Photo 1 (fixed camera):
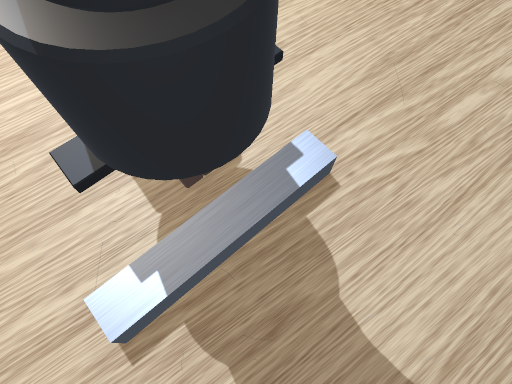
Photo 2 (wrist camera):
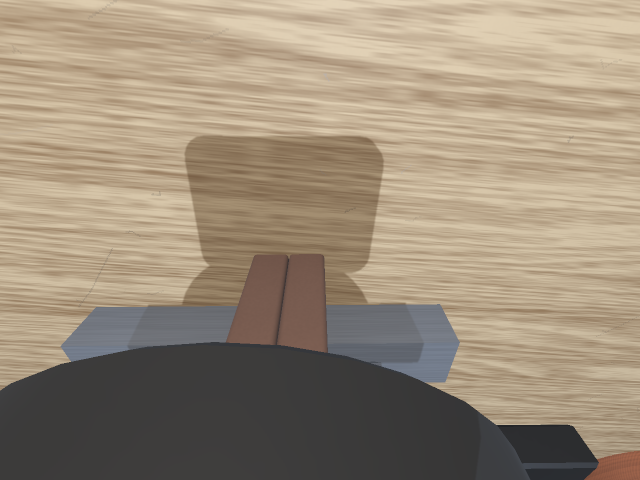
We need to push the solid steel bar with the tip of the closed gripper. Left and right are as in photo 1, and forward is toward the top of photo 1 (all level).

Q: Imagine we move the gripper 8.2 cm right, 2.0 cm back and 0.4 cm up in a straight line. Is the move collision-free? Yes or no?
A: No
